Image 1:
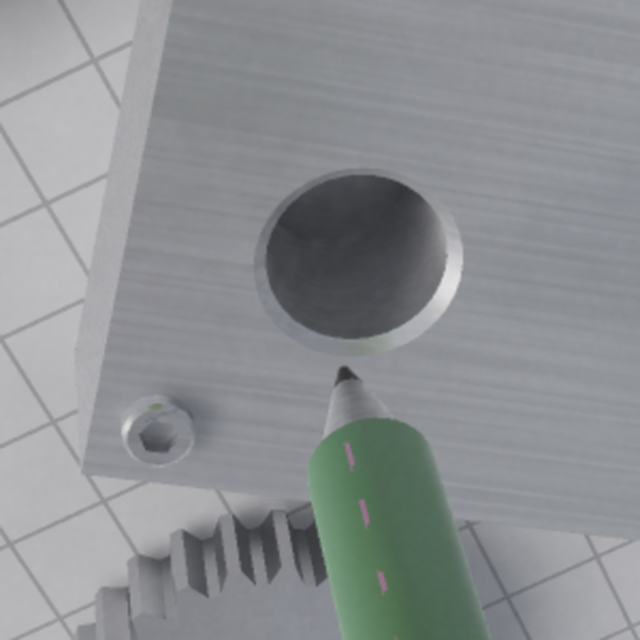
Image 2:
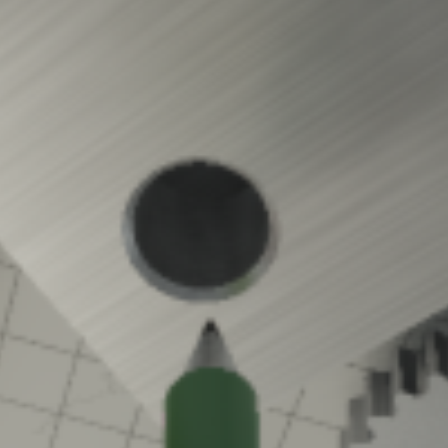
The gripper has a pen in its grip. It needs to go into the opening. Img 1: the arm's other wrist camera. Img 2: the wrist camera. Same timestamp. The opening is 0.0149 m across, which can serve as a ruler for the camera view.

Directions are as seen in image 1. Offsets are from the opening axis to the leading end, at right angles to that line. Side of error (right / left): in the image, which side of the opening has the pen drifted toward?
Left
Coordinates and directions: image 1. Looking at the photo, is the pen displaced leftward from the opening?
Yes
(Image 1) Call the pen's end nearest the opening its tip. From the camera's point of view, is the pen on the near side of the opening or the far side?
The far side.
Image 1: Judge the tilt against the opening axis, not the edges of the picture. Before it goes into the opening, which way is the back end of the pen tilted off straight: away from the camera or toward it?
The back end is tilted 2° away from the camera.
